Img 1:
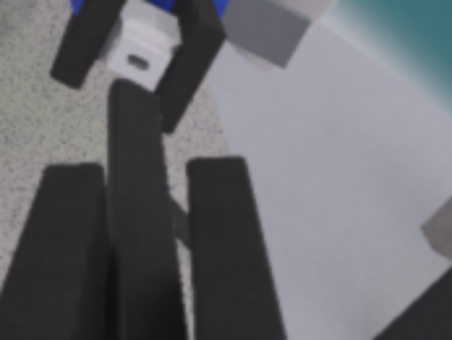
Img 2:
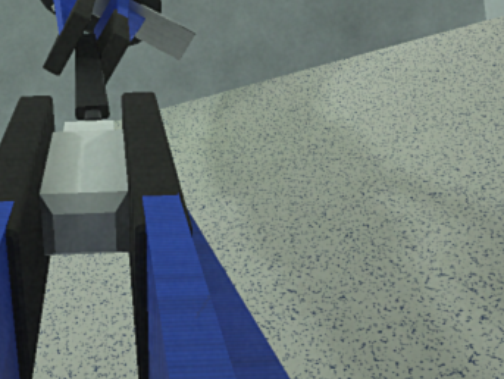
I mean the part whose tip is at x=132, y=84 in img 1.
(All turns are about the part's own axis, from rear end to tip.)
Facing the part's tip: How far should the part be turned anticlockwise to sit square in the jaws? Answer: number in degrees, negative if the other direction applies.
-31

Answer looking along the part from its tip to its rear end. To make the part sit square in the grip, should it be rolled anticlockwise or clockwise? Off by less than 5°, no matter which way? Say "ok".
Clockwise
